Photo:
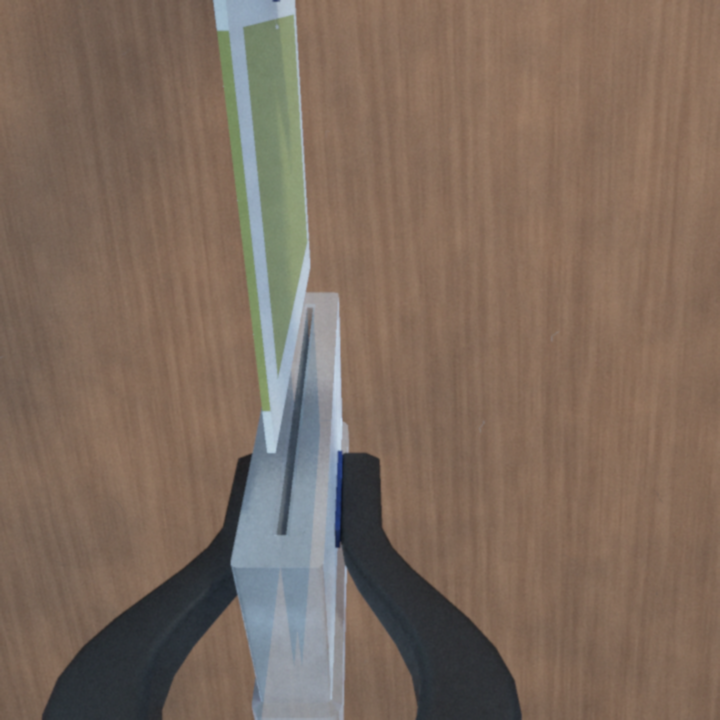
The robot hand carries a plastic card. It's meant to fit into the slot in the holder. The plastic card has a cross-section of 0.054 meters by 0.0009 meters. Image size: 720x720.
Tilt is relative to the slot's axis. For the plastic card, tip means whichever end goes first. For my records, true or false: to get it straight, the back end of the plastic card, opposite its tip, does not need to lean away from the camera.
True

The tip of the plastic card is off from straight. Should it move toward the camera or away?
away

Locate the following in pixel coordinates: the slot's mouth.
(298, 393)

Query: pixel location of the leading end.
(294, 336)

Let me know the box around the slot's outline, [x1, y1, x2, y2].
[276, 308, 312, 526]

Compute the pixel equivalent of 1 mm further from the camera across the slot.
4.0

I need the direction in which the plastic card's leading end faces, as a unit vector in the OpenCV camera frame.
[0.01, 0.85, 0.52]

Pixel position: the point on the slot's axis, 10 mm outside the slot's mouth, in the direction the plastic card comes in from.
(294, 343)

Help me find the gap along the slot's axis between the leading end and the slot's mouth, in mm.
11

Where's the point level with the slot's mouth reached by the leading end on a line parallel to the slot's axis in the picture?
(298, 393)
